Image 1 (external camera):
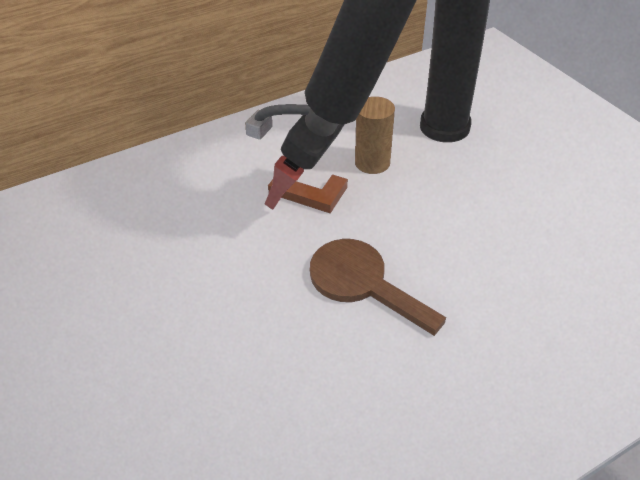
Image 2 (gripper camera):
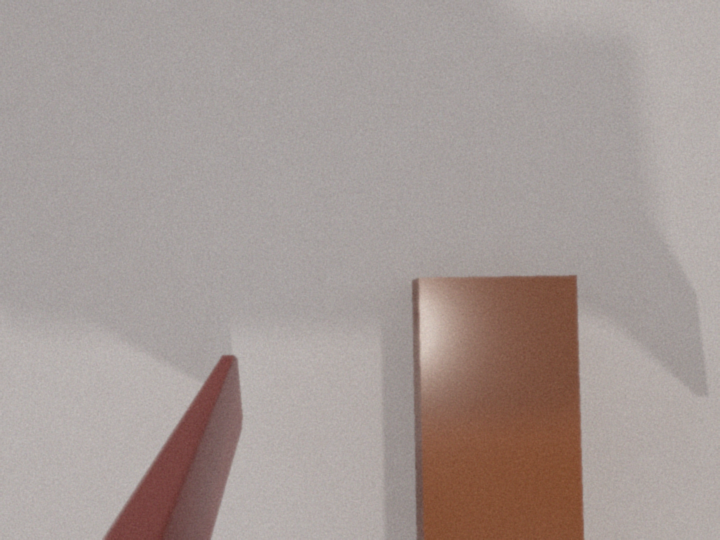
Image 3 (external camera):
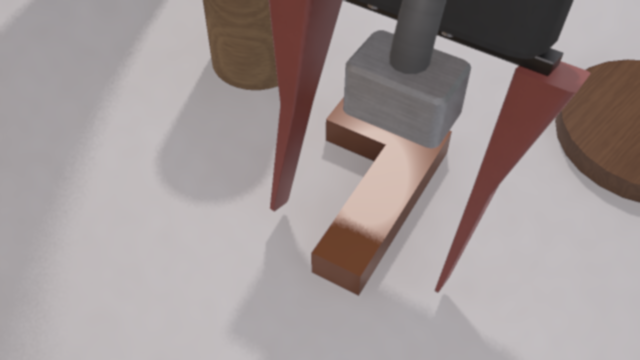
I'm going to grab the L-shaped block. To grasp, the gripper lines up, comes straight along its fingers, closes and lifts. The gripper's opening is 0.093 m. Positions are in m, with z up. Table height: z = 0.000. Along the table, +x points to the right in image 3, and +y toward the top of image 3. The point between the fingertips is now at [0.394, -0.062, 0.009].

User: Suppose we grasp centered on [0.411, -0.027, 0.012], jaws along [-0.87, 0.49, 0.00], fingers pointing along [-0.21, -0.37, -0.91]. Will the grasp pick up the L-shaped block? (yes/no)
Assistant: yes
